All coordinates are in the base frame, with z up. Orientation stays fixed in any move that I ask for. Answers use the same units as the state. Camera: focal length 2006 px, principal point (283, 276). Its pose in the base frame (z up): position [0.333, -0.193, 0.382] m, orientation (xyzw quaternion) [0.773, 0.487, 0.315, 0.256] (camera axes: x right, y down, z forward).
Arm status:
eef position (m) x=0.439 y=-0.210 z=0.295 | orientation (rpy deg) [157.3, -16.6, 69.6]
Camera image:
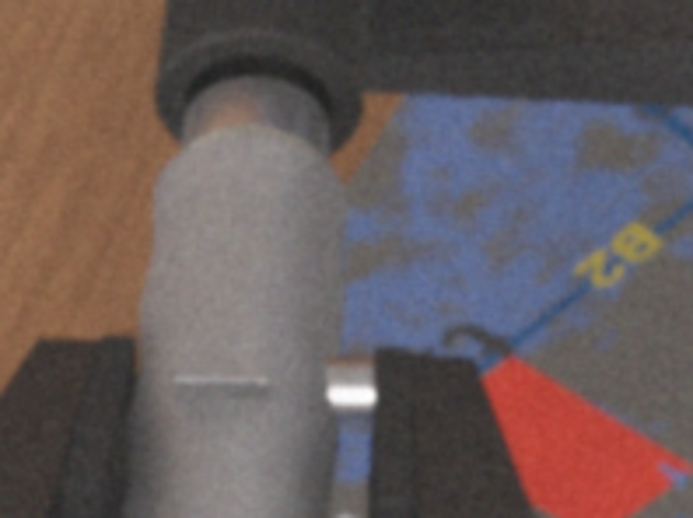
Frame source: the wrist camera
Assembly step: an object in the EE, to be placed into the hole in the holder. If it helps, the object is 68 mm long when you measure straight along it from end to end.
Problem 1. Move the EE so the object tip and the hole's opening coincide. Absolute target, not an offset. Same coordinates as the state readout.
x=0.439 y=-0.210 z=0.293
